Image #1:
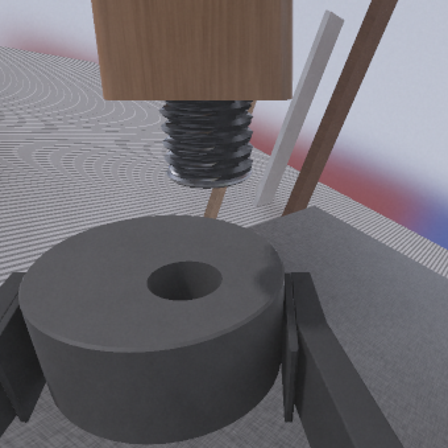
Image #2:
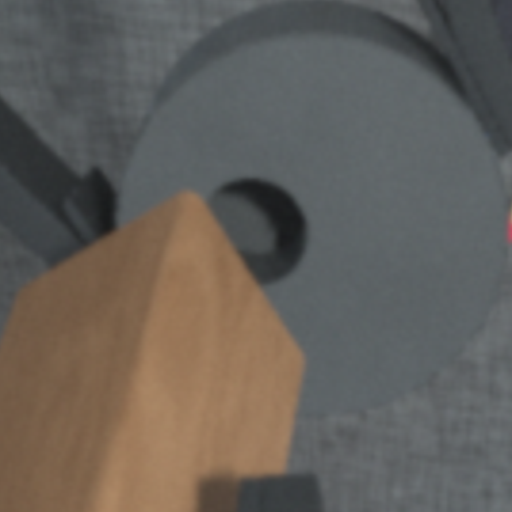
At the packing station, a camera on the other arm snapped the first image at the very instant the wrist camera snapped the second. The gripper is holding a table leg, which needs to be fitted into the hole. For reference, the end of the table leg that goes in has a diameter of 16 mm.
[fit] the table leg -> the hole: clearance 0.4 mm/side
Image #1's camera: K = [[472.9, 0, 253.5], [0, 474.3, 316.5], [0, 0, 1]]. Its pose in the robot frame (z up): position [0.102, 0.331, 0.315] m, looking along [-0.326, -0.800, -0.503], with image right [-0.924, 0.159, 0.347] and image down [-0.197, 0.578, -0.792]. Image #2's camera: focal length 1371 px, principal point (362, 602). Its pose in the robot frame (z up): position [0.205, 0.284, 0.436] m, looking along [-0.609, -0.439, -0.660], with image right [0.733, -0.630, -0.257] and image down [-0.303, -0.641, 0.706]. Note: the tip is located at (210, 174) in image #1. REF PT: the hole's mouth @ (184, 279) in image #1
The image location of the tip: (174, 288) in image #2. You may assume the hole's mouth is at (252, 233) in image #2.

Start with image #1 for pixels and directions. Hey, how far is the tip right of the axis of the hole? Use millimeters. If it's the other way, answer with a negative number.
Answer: +6.6
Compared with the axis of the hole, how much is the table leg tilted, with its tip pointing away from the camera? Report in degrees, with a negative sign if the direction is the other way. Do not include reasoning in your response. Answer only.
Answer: 0
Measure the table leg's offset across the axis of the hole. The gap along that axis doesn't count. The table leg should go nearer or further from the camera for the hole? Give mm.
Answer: Further, 6.5 mm.
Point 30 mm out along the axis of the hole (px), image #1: (171, 141)
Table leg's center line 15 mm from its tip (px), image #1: (205, 83)
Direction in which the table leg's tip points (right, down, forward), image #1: [0.00, 0.81, 0.59]
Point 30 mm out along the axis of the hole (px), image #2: (241, 306)
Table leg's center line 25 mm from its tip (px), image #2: (154, 362)
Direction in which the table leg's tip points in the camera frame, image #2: [-0.02, -0.55, 0.83]
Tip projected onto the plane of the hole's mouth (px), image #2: (191, 226)
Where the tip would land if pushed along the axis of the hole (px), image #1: (216, 293)
